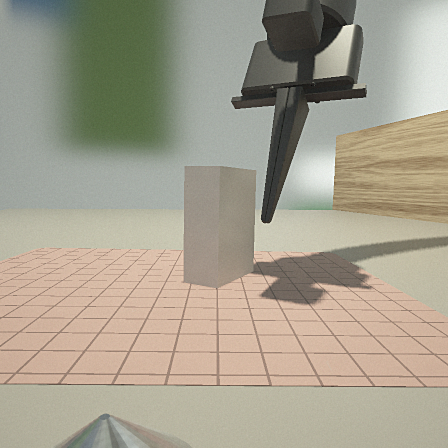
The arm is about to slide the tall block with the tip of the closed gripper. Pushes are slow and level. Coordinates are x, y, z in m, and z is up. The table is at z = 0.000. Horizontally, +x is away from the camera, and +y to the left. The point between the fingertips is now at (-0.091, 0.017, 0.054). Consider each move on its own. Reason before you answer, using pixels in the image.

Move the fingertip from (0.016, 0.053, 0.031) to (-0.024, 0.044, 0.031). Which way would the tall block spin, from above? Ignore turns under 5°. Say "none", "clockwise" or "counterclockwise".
Center of mass: (221, 223)
Path: (217, 233) to (226, 238)
Looking along the push, its line passes 0.008 m left of the center of mass.
Pushing on the left turns it clockwise.
Answer: clockwise

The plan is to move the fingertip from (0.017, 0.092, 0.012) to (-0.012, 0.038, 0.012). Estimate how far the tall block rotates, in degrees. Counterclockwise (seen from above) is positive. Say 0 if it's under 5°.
Center of mass: (221, 223)
Path: (179, 250) to (231, 256)
Looking along the push, its line passes 0.029 m left of the center of mass.
Pushing on the left turns it clockwise.
Answer: -18

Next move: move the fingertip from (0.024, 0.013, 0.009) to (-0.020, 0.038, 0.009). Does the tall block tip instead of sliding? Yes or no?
Center of mass: (221, 223)
Path: (254, 253) to (232, 261)
The push is 0.009 m up, and the edge of the base is 0.034 m past the center of mass.
Tipping takes table friction over about 3.8, and most tables have less.
Answer: No

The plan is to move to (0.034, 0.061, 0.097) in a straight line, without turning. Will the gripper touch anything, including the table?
Path of the gripper's tip: (265, 222) to (211, 168)
Height above the table: 0.054 m to 0.097 m
After 0.045 m, a finger hits the tall block at (248, 169).
Answer: Yes
